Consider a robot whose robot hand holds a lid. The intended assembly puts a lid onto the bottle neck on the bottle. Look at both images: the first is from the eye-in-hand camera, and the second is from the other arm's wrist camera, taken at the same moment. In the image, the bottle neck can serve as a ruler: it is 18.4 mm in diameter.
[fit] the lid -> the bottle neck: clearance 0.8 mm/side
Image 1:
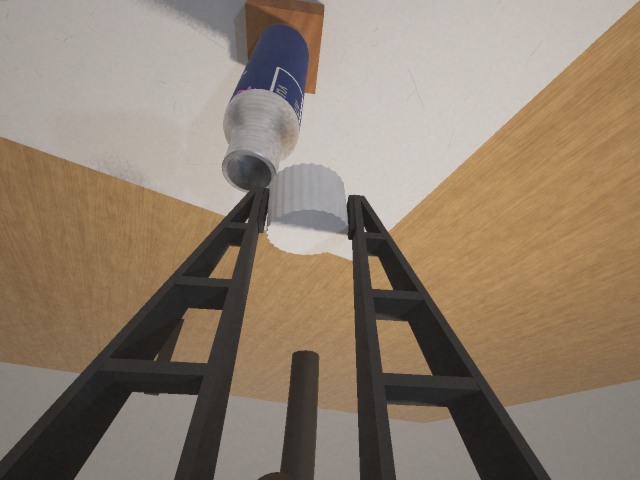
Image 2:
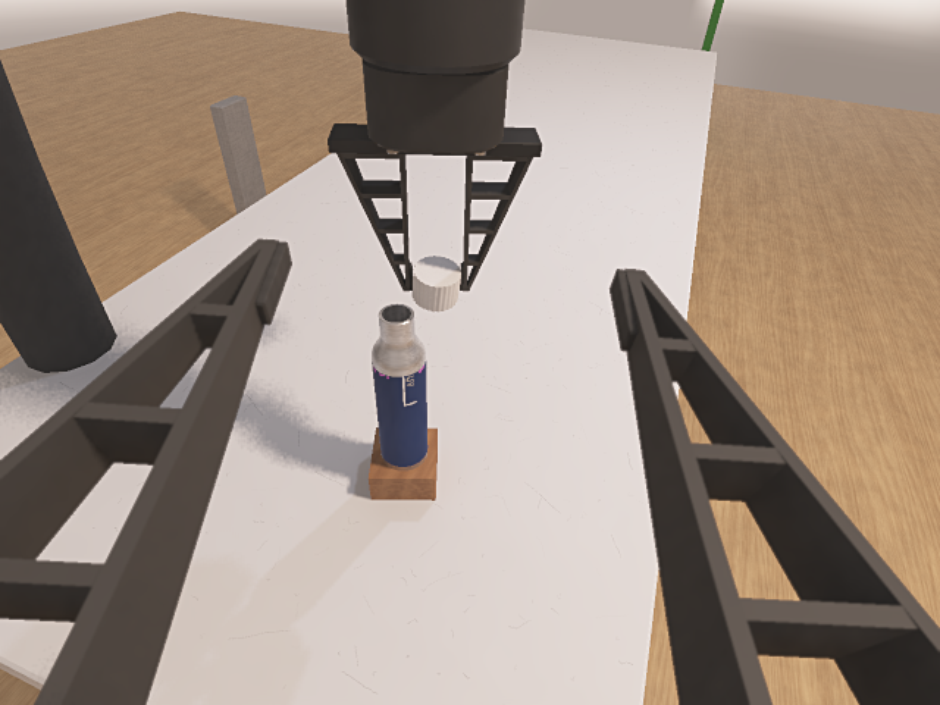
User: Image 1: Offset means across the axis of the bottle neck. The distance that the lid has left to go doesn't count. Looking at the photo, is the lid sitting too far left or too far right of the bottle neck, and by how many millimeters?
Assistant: Too far right, 19 mm

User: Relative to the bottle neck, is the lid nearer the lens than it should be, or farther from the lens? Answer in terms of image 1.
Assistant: Nearer

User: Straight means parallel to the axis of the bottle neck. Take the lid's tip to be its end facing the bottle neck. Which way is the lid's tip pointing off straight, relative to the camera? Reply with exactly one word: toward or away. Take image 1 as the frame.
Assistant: toward

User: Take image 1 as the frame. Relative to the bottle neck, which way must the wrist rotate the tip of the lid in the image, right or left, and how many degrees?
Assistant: Right, 5.6 degrees
